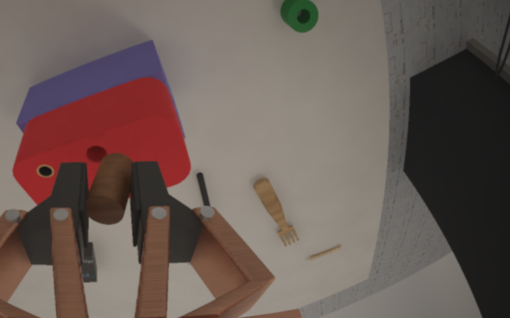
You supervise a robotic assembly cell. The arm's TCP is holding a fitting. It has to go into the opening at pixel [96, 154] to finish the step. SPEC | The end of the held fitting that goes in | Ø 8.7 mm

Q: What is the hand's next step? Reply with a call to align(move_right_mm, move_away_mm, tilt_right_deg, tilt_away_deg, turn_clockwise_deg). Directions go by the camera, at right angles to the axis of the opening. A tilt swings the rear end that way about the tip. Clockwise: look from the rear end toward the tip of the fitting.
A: align(-10.9, 5.6, 13, 4, 0)

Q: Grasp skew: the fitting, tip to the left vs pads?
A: no

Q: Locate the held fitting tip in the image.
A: x=121, y=156

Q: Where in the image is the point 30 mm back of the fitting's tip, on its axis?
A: x=104, y=207

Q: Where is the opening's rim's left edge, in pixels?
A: x=85, y=154

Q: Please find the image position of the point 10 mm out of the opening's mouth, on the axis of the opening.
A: x=95, y=169

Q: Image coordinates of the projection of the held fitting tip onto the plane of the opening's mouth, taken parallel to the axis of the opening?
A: x=121, y=144
